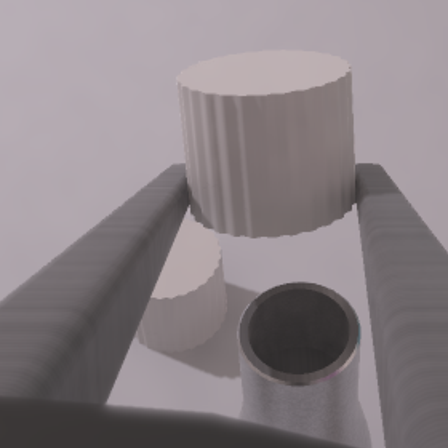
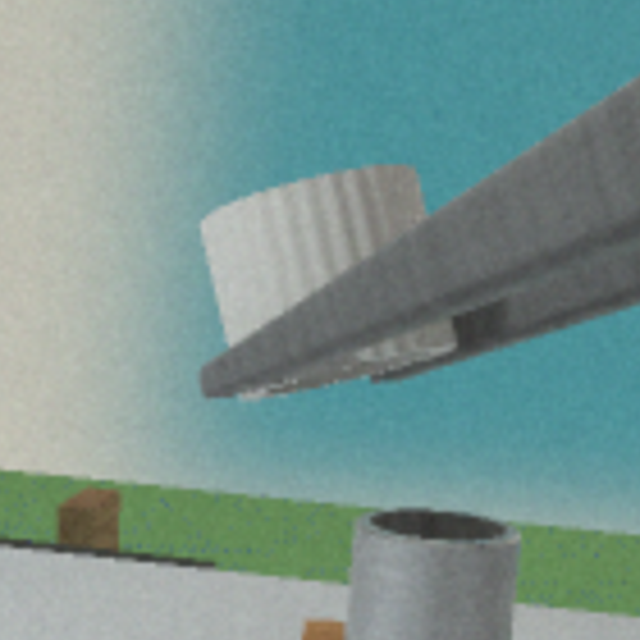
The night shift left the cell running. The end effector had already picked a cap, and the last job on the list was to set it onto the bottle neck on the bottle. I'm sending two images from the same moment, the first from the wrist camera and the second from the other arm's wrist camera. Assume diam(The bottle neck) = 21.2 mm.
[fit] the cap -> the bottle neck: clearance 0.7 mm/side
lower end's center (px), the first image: [273, 200]
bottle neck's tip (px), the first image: [298, 329]
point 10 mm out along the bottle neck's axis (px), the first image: [297, 291]
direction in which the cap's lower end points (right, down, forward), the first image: [0.05, 0.96, 0.29]
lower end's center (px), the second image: [348, 373]
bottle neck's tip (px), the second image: [437, 525]
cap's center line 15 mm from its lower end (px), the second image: [321, 258]
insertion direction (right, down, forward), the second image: [-0.06, 0.96, 0.27]
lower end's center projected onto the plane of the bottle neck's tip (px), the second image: [338, 509]
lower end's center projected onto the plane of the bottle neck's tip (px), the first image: [277, 269]
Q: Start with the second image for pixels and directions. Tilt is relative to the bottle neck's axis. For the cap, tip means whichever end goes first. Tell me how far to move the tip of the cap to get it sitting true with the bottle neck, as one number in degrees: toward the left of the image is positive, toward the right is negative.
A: 18°
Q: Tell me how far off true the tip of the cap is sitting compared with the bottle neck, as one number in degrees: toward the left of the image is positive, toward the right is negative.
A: -18°
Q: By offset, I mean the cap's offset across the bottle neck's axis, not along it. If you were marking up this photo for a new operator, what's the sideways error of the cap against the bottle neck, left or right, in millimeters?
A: Left, 12.9 mm
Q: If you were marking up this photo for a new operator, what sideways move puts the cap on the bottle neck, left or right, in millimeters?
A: Right, 12.9 mm
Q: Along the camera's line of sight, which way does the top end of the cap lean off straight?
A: Away from the camera
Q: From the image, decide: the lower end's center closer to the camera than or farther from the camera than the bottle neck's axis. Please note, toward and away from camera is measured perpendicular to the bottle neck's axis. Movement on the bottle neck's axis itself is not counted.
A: farther
